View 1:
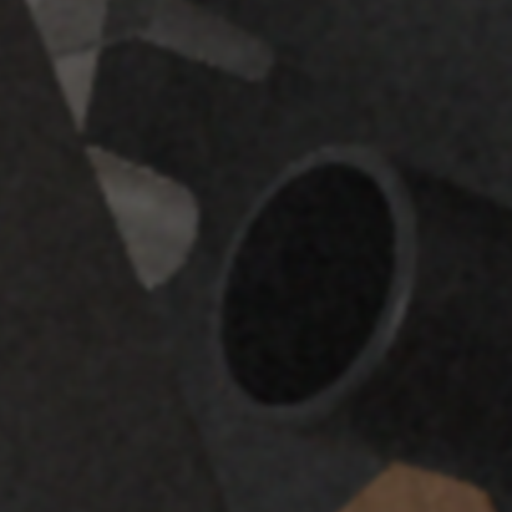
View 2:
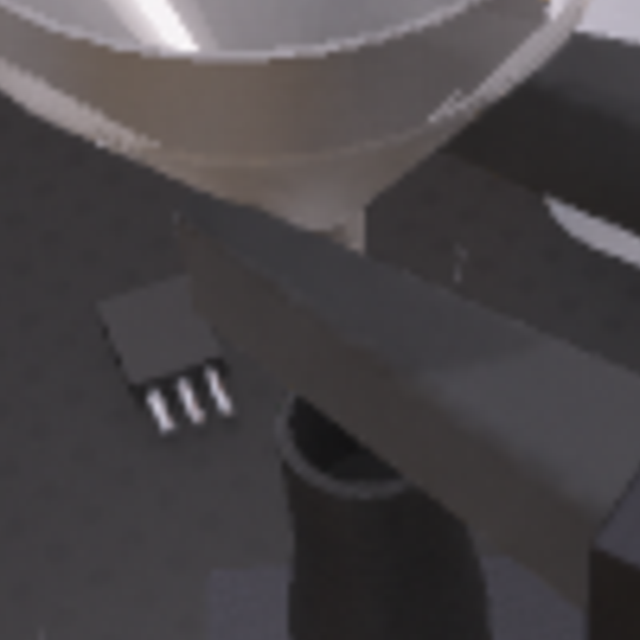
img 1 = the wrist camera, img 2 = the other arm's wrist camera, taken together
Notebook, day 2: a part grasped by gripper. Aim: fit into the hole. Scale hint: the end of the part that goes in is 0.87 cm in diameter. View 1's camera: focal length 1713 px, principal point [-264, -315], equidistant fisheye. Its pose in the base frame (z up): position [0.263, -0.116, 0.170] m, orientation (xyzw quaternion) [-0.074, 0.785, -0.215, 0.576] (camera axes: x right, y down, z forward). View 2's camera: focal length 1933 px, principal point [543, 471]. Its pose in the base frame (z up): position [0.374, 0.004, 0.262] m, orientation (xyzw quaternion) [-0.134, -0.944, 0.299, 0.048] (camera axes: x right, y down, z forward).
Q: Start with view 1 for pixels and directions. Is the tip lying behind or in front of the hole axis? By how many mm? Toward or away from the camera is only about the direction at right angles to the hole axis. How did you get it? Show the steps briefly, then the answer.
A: View 1: tip at [162, 234], hole at [304, 283]
View 2: tip at [334, 364], hole at [368, 418]
Let g be the gap along the axis, d the offset away from view 1's camera, and s the offset downward in view 1
s ≈ 0.1 mm
In view 1 it looks 10.0 mm out along the axis: 0.77 g + 0.64 d = 10.0
In view 2 it looks -2.9 mm across the axis (right is positive): -1.0 d + 0.1 s = -2.9
Solving: g = 10.6 mm, d = 2.9 mm
Final answer: behind, 2.9 mm

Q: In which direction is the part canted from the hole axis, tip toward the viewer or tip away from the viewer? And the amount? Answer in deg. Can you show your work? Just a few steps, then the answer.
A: If it were straight, the part would be seen about 55° from end-on
It's seen about 56° from end-on
Its tail end leans 56 - 55 = 1° away from the viewer, so its tip points toward the viewer
Final answer: toward, 1 degree
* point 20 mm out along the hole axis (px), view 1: [70, 198]
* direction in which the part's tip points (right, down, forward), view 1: [0.88, 0.42, 0.24]
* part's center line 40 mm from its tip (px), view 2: [296, 79]
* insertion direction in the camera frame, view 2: [-0.01, 0.58, 0.82]
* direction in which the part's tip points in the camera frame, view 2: [-0.01, 0.57, 0.82]
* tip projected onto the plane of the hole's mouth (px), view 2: [341, 424]
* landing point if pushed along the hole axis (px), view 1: [278, 276]
